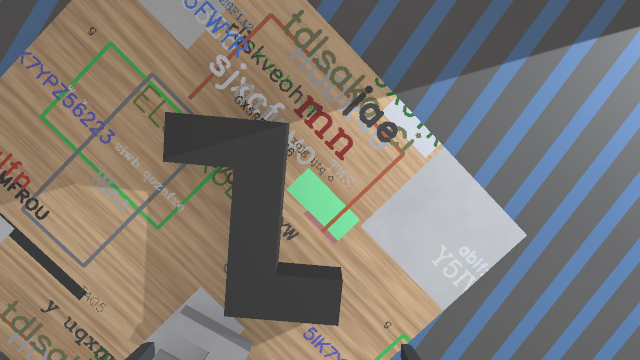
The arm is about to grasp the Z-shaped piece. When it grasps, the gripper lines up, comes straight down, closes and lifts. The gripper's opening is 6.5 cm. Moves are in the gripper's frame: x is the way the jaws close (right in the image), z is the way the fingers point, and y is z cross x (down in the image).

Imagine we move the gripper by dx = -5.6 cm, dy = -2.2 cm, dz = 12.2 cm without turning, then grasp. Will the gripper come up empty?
Yes.

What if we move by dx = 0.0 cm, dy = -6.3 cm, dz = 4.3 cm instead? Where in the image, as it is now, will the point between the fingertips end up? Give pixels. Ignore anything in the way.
[289, 112]

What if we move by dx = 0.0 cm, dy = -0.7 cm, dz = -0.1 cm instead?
[277, 324]
